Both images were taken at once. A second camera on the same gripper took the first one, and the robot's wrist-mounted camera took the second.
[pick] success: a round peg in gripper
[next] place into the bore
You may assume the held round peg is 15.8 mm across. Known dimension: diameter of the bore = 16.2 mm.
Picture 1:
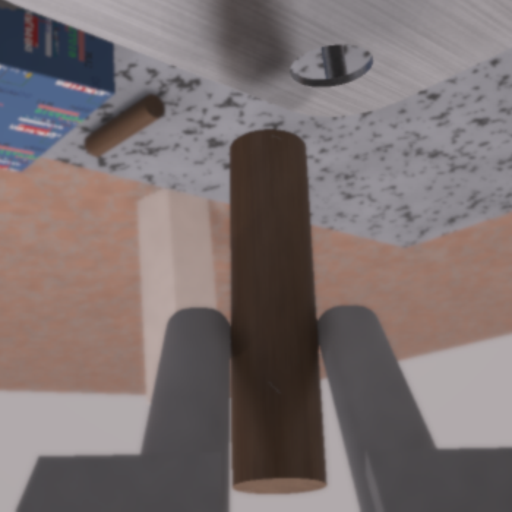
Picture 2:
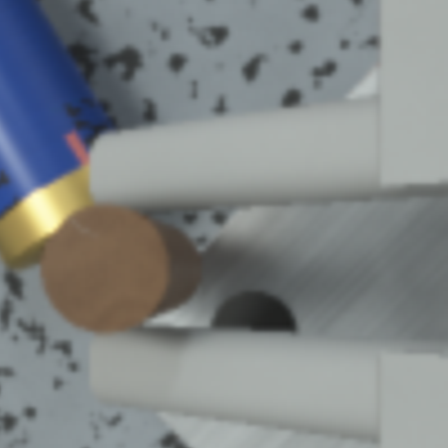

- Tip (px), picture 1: (267, 149)
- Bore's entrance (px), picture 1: (331, 66)
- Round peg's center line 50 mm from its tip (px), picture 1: (276, 395)
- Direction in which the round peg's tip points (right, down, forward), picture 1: [-0.02, -0.86, 0.51]
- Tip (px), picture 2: (157, 268)
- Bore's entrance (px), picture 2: (253, 334)
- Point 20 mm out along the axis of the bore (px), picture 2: (236, 351)
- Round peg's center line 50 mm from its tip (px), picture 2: (120, 268)
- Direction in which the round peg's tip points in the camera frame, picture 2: [0.16, 0.00, 0.99]
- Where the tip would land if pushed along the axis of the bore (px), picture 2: (169, 264)
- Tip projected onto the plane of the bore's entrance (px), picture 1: (263, 108)
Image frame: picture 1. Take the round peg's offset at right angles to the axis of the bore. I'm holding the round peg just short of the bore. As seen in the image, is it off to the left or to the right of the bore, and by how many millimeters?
To the left, 14.7 mm
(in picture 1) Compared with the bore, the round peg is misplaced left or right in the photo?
Left
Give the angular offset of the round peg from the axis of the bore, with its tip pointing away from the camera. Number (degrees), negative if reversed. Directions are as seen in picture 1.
7.7
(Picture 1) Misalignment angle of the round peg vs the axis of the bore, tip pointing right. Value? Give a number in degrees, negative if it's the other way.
3.7
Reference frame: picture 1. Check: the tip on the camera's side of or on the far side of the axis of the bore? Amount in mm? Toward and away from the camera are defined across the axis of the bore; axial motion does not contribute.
Far side, 13.7 mm
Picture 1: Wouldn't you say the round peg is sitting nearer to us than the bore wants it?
No
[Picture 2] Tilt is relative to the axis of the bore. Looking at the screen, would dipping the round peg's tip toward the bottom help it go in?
No
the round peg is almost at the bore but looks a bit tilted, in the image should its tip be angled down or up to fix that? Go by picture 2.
its tip should be angled up.
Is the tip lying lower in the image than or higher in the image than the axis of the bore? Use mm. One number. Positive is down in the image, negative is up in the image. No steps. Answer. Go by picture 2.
-12.5
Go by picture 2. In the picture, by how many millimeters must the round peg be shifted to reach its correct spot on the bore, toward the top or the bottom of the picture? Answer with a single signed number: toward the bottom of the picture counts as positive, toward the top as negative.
+12.5 mm
